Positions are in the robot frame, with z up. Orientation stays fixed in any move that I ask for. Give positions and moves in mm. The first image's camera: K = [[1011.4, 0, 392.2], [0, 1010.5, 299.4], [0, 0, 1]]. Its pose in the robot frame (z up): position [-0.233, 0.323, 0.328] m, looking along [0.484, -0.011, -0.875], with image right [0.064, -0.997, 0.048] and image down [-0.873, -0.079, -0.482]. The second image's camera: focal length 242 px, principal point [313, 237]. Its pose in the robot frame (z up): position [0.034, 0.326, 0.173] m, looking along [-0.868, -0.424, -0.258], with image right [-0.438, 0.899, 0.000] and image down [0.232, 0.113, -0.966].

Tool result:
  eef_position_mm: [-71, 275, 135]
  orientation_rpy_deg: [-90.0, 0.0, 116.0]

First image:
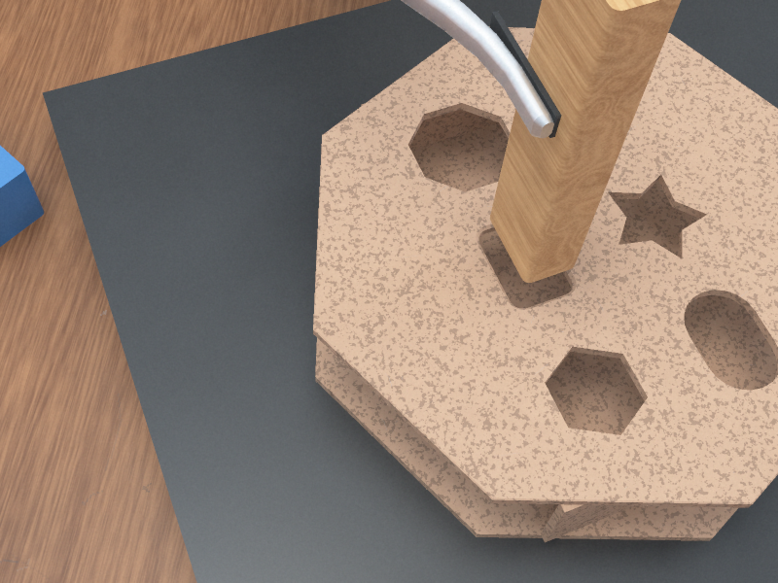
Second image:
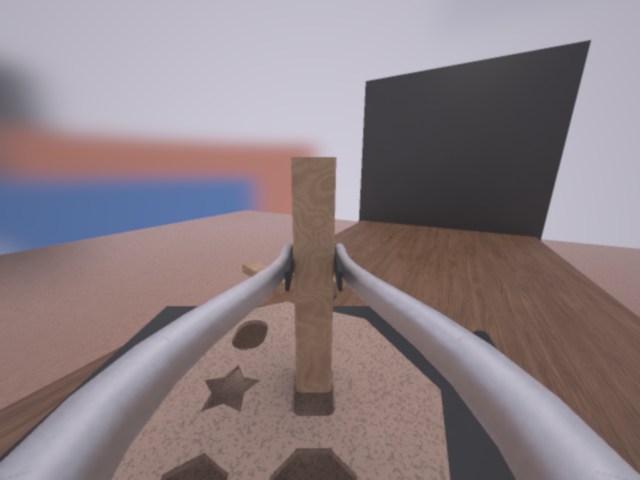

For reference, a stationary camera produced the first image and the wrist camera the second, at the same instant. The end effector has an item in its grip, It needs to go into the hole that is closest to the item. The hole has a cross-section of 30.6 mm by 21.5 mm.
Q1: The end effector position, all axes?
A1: [-71, 275, 135]
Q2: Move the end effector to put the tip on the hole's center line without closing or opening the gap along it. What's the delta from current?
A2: [0, 0, 0]
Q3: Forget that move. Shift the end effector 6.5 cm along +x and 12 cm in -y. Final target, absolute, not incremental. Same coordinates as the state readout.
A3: [-6, 155, 135]
